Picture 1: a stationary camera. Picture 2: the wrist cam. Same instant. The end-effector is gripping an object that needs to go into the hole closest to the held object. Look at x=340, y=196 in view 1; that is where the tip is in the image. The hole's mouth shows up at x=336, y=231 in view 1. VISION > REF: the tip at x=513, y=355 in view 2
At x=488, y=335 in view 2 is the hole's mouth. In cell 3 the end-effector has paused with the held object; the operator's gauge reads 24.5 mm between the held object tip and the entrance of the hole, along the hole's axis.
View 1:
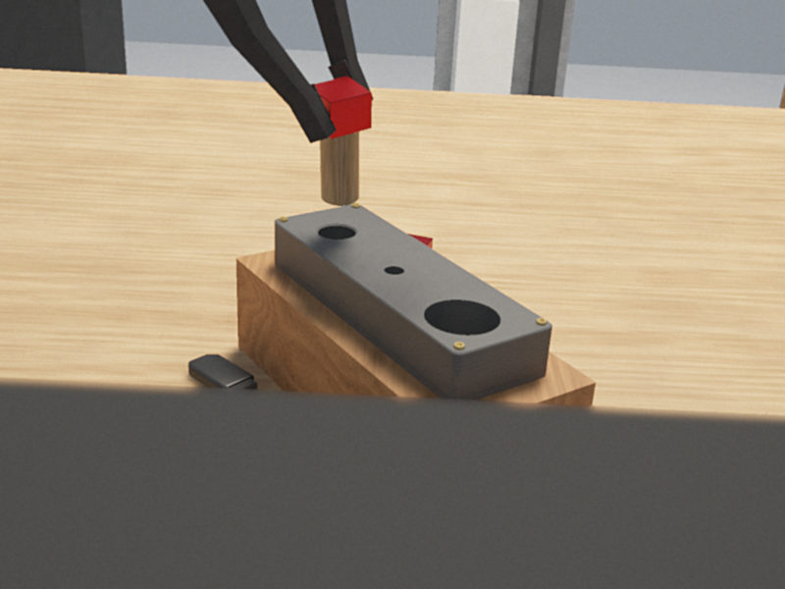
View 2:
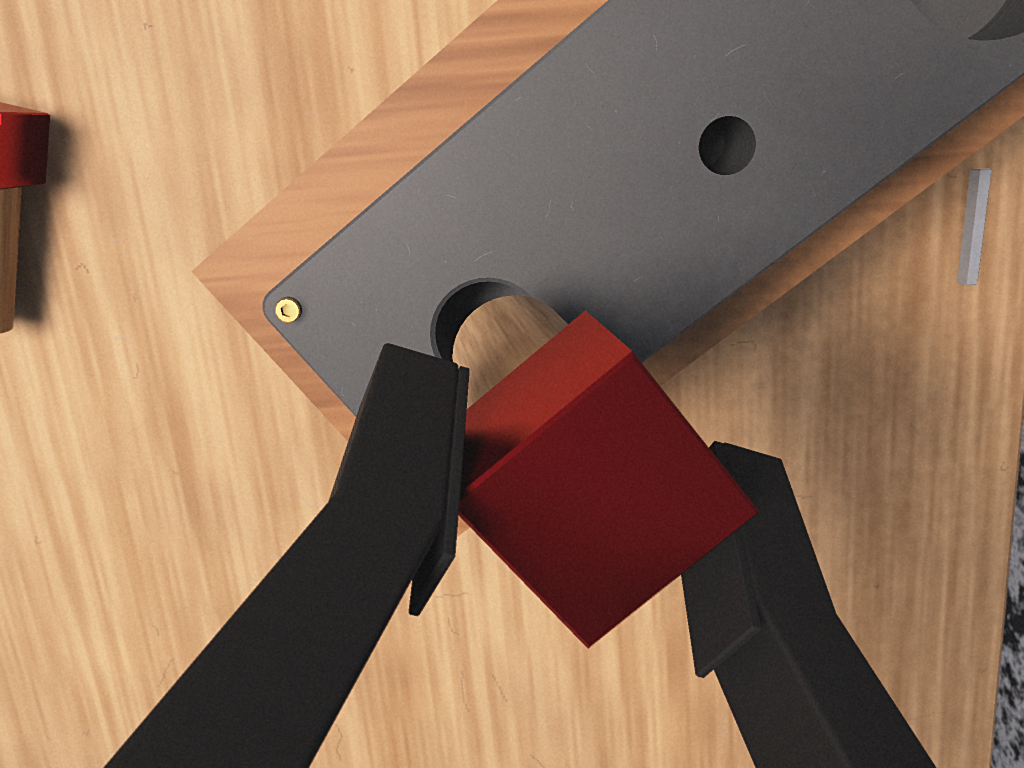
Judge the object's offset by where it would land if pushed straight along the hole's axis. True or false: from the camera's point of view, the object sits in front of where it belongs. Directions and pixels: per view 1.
True

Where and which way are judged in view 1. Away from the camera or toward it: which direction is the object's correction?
Away from the camera.

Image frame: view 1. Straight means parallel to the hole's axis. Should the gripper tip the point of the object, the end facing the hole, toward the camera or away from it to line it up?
Toward the camera

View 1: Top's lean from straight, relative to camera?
9.5° toward the camera.

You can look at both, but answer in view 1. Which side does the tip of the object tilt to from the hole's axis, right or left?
right

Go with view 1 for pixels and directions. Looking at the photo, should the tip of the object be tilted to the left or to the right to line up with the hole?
To the left.
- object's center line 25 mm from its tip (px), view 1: x=339, y=157
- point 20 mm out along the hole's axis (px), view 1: x=337, y=199
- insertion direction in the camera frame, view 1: [-0.05, 0.90, 0.44]
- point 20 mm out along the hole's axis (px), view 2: x=485, y=360
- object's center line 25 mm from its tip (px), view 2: x=538, y=396
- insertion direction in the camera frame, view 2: [0.00, -0.29, 0.96]
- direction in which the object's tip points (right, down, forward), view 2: [-0.16, -0.29, 0.94]
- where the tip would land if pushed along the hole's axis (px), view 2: x=513, y=325
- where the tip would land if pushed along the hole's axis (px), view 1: x=339, y=235
